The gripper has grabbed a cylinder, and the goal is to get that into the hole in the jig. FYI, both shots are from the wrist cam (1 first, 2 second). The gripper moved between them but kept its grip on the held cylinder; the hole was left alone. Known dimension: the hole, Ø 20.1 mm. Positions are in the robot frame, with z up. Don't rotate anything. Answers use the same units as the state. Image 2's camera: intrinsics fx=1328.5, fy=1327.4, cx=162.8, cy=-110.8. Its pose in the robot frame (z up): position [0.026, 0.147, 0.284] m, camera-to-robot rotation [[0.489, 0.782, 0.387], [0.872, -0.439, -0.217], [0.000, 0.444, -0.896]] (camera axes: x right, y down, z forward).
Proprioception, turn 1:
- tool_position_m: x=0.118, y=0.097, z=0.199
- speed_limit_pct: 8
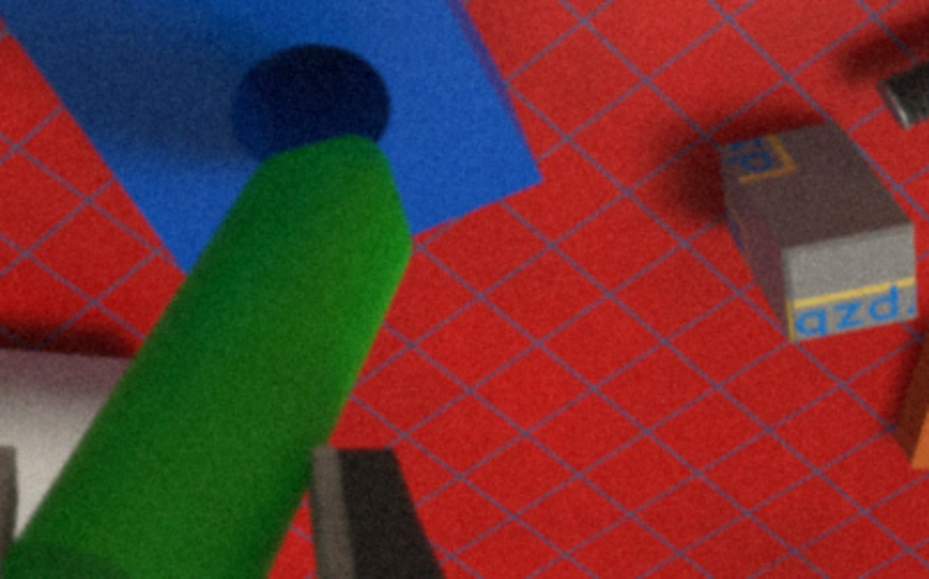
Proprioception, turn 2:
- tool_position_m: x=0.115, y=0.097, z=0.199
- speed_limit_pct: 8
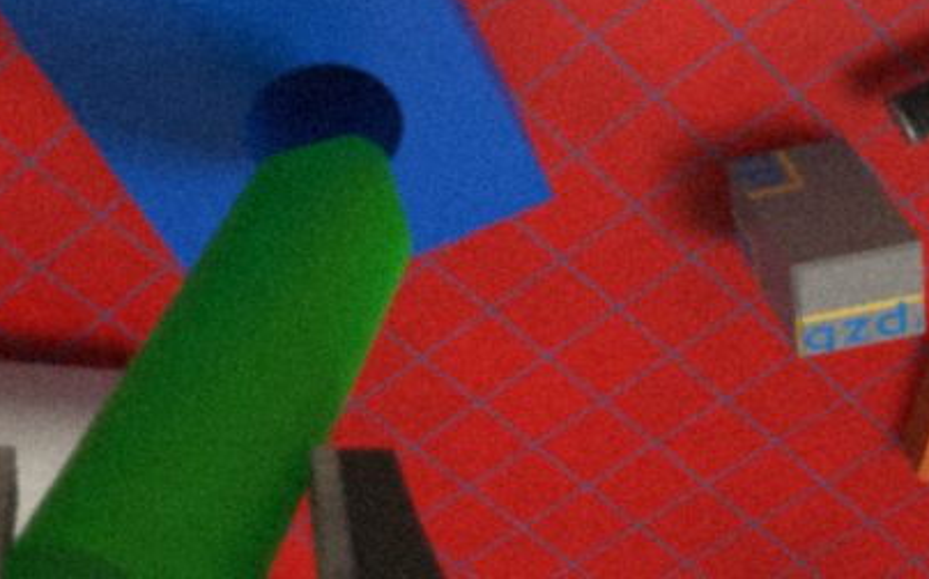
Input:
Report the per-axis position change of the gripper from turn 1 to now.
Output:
x=-0.003, y=0.000, z=0.000
